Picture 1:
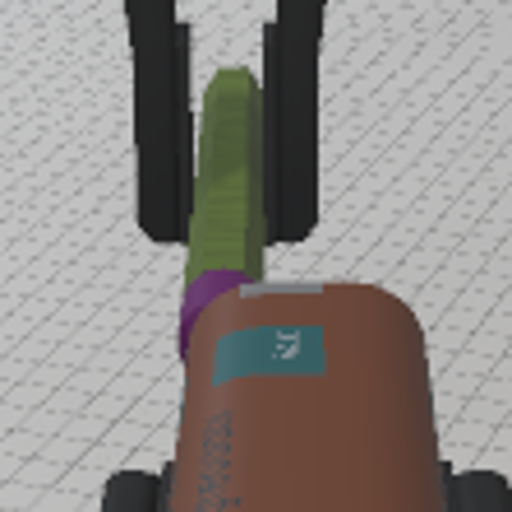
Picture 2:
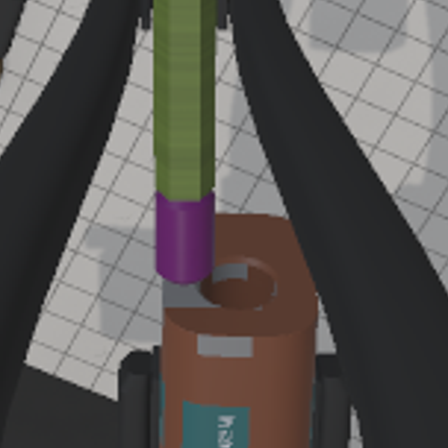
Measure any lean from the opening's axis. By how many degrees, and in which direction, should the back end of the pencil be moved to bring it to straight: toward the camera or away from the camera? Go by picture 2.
3.8°, toward the camera
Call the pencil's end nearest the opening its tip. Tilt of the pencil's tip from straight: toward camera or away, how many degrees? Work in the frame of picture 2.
Toward, 3.8°
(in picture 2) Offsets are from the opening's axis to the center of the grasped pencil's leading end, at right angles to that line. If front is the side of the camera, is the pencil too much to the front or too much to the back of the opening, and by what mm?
Too much to the front, 3.5 mm.
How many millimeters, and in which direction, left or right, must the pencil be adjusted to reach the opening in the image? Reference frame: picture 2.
6.4 mm, right
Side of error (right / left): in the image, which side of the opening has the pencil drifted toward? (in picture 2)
Left
